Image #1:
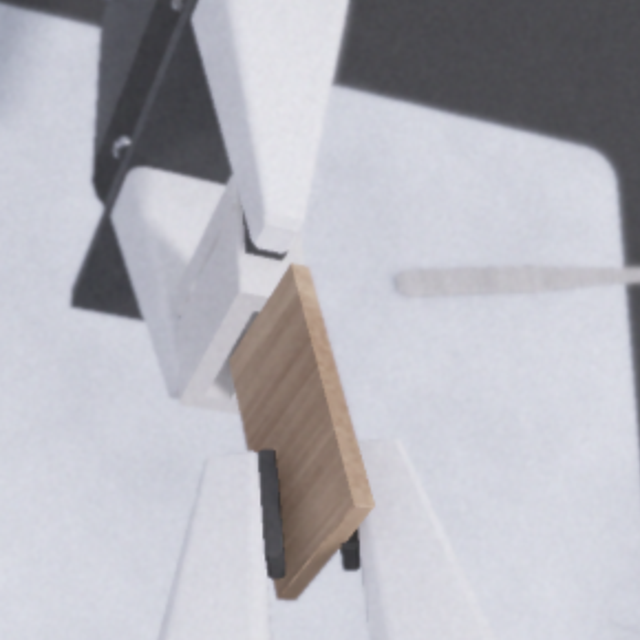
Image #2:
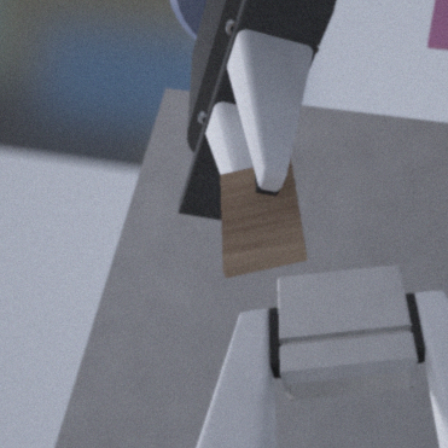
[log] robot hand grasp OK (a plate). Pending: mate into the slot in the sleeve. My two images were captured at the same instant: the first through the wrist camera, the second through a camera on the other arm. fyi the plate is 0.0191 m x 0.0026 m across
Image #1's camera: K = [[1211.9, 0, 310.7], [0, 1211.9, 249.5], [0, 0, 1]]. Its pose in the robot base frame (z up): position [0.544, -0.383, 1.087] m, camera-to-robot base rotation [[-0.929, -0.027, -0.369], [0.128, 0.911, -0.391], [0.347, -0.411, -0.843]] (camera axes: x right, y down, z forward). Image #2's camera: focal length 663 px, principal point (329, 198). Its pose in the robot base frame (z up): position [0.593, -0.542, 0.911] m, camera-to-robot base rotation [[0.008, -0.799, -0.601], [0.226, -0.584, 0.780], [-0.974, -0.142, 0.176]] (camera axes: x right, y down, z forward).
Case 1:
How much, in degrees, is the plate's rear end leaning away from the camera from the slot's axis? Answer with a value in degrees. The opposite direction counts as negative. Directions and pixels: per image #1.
-1.7

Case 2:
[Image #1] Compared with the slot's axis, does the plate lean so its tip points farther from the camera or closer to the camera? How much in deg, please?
1.7° farther

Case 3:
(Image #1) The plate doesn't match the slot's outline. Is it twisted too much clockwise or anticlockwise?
clockwise

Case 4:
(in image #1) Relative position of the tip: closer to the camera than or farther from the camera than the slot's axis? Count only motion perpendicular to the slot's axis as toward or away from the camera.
closer

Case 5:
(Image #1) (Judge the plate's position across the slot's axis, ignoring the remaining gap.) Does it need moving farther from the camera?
Yes.

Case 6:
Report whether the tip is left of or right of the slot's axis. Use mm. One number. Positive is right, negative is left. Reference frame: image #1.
4.0

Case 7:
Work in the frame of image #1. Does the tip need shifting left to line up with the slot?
yes

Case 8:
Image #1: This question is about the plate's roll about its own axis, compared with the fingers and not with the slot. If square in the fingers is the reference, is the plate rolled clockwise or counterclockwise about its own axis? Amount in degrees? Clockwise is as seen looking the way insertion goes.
29.7° clockwise
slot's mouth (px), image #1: (241, 357)
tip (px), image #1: (267, 313)
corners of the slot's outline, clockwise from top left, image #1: (253, 310), (280, 315), (229, 400), (204, 396)
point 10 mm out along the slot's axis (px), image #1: (244, 415)
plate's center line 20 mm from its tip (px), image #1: (296, 438)
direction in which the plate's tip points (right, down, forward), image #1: [-0.20, -0.70, 0.69]
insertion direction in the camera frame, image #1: [-0.08, -0.73, 0.68]
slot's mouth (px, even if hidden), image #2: (340, 285)
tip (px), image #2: (265, 266)
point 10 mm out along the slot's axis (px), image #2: (336, 250)
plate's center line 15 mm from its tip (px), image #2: (261, 222)
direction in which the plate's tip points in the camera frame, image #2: [0.14, 0.64, -0.76]
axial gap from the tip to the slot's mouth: 5.6 mm
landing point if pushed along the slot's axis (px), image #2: (265, 286)
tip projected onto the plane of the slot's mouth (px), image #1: (265, 281)

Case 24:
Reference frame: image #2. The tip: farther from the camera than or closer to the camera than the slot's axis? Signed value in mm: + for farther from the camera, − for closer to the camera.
-1.4
